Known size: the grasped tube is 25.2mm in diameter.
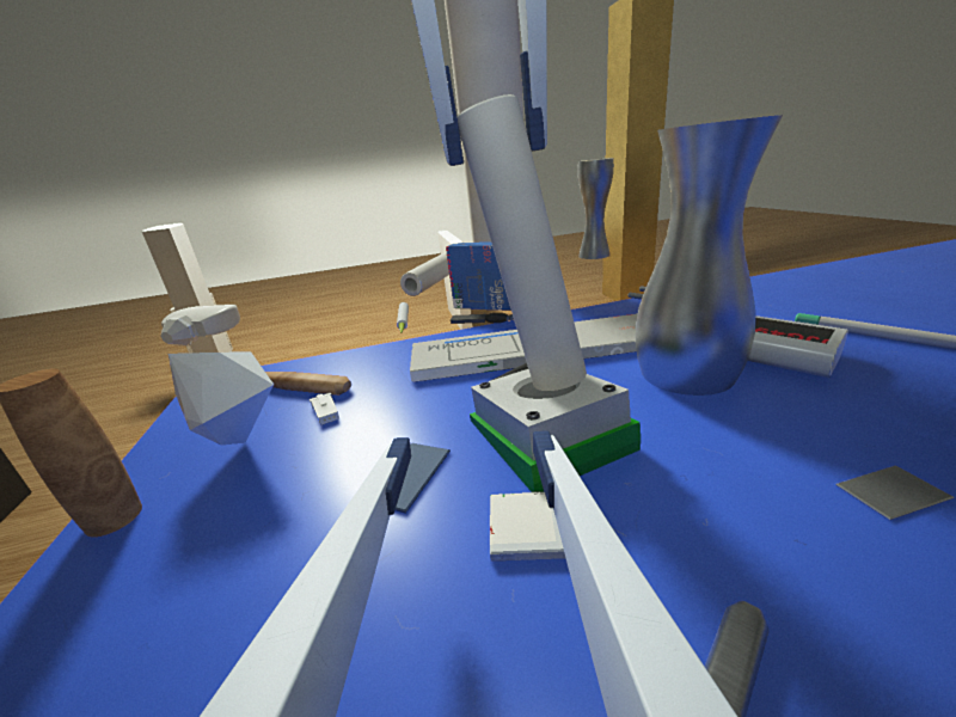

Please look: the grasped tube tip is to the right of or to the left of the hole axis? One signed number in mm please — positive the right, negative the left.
6.6
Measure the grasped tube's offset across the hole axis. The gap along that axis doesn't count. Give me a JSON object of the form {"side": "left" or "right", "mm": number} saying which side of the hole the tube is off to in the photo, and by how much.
{"side": "right", "mm": 6.6}
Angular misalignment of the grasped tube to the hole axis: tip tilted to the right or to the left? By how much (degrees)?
right, 8°
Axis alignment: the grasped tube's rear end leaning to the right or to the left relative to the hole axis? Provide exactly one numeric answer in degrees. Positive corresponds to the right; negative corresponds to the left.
-8
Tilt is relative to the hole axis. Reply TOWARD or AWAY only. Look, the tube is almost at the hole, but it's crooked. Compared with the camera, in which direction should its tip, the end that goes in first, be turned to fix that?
TOWARD
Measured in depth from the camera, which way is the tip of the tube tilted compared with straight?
Away from the camera
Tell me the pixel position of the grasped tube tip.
(559, 378)
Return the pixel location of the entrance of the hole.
(545, 385)
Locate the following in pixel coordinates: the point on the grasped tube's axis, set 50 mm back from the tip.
(531, 274)
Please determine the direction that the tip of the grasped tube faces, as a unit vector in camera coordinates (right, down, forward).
[0.30, 0.91, 0.29]
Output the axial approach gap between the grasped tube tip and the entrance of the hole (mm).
1.9 mm
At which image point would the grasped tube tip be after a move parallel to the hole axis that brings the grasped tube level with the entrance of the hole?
(560, 382)
